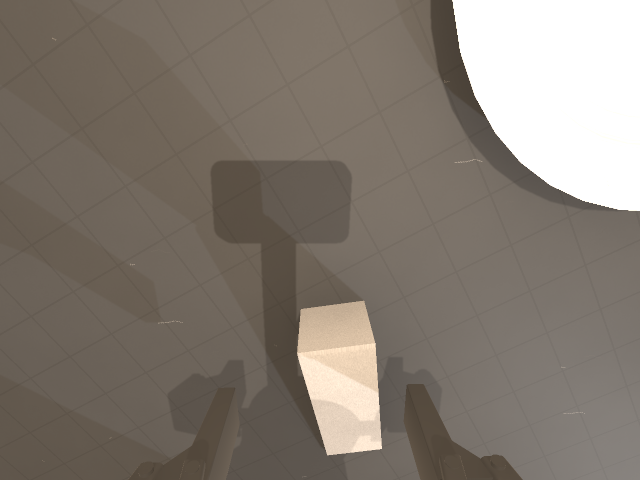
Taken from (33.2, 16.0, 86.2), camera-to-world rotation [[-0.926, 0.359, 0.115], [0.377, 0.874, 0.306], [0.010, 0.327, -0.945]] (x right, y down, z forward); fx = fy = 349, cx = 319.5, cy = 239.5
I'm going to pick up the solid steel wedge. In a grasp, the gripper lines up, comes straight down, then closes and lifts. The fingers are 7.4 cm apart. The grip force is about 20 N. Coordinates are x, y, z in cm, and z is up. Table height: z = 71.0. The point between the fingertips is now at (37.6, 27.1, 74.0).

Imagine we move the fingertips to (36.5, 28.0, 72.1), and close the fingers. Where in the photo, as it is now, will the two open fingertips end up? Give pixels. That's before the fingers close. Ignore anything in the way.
(272, 383) and (420, 380)

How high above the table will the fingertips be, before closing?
1.1 cm

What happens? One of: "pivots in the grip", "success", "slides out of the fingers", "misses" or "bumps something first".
success
